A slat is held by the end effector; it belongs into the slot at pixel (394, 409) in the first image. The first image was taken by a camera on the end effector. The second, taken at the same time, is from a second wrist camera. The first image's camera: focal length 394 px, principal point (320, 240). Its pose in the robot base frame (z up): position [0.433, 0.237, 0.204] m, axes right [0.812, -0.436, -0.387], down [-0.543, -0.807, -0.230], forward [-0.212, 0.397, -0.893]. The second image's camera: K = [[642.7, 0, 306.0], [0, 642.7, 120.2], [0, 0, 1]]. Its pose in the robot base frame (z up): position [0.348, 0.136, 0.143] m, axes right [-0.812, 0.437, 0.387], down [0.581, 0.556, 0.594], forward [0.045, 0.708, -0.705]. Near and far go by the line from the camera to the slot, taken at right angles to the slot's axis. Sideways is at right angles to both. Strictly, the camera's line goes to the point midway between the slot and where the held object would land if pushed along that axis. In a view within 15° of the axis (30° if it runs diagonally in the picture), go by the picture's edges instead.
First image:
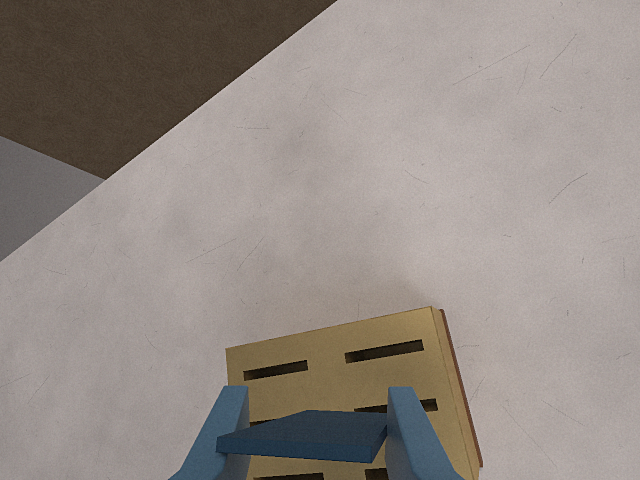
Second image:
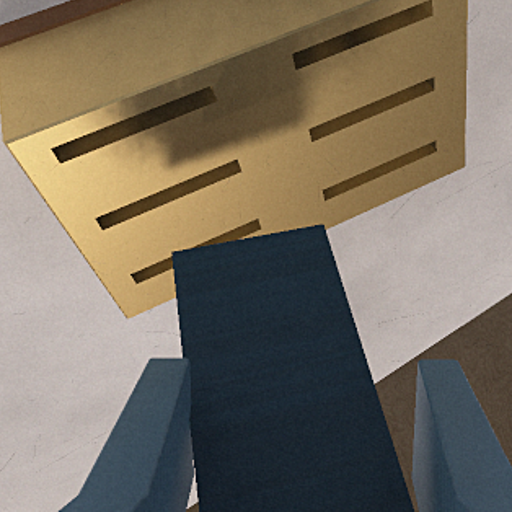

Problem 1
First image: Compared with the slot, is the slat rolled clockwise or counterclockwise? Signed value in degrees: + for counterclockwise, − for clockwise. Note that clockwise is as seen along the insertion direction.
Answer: -10
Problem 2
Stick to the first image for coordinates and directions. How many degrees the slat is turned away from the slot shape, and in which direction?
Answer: 10° clockwise
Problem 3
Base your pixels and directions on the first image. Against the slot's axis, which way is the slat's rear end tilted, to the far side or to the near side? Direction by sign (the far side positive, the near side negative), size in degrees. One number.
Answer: -10
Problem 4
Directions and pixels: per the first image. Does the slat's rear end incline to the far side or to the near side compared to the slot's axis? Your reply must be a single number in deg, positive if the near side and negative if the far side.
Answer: 10
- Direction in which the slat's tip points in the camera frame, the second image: [-0.23, -0.68, 0.69]
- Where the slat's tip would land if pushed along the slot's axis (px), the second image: (221, 179)
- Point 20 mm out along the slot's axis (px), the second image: (194, 262)
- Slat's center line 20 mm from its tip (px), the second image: (268, 329)
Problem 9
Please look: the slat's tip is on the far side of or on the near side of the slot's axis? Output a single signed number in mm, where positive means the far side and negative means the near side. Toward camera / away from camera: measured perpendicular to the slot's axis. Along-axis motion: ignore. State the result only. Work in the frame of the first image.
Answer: 10
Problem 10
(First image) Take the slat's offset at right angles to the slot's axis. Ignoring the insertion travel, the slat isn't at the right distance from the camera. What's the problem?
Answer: It's too far from the camera.
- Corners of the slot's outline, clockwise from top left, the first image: (353, 408), (435, 398), (438, 410), (355, 420)
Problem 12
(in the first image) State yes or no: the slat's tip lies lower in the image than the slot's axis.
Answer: No
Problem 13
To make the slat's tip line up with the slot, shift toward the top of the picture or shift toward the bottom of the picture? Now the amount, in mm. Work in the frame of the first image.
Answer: 6 mm down
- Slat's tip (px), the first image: (349, 415)
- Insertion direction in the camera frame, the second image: [-0.39, -0.59, 0.71]
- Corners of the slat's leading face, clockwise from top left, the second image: (171, 251), (323, 223), (322, 231), (173, 259)
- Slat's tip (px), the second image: (249, 241)
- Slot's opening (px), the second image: (170, 194)
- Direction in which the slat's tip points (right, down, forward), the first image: [0.23, 0.32, 0.92]
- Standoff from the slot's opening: 19 mm
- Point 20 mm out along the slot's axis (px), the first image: (381, 418)
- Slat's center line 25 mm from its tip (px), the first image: (336, 423)
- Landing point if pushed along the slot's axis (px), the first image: (365, 407)
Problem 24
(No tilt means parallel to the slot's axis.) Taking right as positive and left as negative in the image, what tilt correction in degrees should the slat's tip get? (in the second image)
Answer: -10°
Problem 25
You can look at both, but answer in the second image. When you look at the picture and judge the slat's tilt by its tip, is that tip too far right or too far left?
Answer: The tip is too far right.
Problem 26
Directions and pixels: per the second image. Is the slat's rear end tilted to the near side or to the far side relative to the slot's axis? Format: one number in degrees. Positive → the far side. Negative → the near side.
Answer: 3
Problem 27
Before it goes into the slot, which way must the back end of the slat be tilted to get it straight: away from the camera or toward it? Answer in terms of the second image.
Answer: The back end must be tilted 3° toward the camera.
